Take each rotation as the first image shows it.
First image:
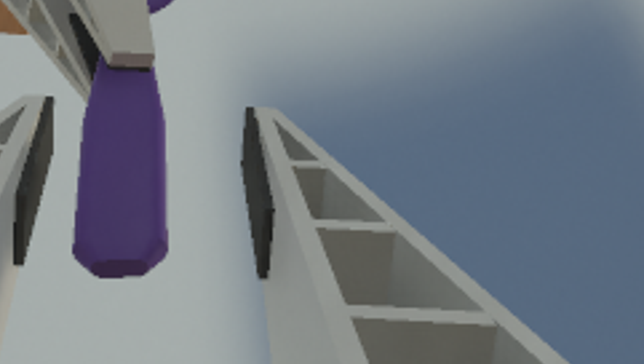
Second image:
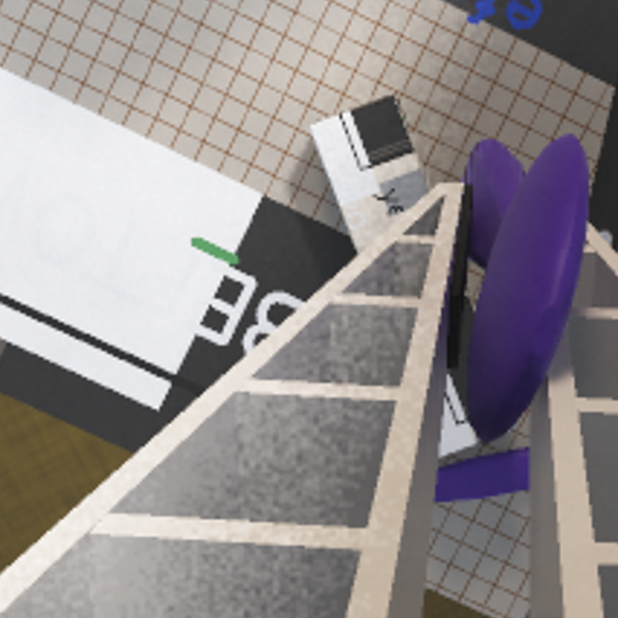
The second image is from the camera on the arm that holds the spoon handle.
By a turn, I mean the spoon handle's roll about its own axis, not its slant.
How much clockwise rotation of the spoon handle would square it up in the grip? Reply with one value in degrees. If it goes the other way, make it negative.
15
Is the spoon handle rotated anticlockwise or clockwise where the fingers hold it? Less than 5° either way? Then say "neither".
Anticlockwise
